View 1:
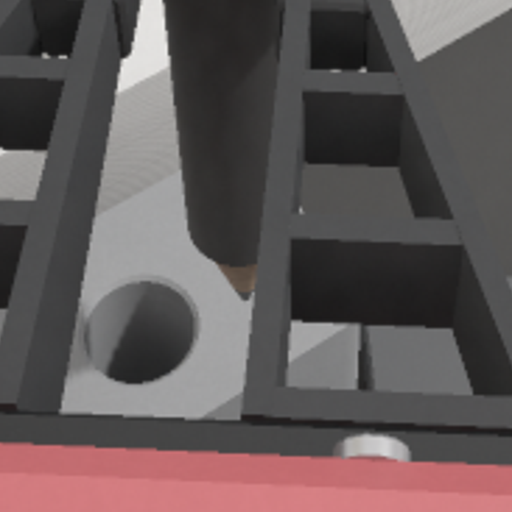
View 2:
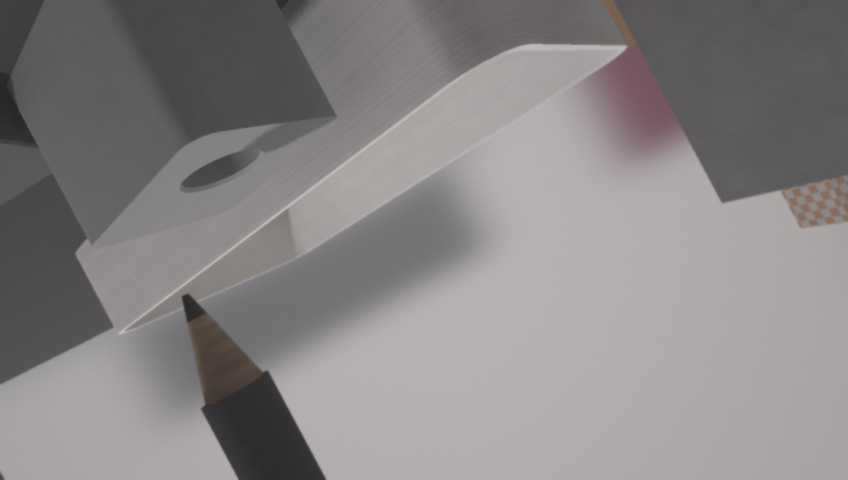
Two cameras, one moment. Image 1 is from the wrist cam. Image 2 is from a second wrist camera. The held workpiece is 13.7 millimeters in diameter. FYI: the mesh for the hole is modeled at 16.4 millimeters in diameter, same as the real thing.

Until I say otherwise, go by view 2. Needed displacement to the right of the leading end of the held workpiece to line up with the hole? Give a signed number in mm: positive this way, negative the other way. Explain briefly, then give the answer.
Leading end at (184, 294), hole at (223, 171)
Gap along the axis ≈ 18.5 mm
Pushed straight in, it lands at (139, 209)
Its miss has a component of 92.9 px to the left
Scale that way ≈ 5.43 px/mm
Offset = 92.9 / 5.43 = 17.1 mm
Final answer: 17.1
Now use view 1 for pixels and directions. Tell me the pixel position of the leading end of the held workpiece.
(245, 296)
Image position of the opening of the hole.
(139, 328)
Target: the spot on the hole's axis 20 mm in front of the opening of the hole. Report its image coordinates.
(127, 260)
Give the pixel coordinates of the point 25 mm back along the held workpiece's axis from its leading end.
(239, 200)
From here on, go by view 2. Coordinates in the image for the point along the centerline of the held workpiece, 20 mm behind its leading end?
(234, 386)
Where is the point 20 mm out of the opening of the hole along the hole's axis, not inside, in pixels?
(271, 259)
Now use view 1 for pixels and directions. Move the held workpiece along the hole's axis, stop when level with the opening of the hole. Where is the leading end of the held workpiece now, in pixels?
(249, 358)
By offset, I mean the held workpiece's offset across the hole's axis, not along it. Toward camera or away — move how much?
7.5 mm away from the camera.
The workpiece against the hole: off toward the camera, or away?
toward the camera
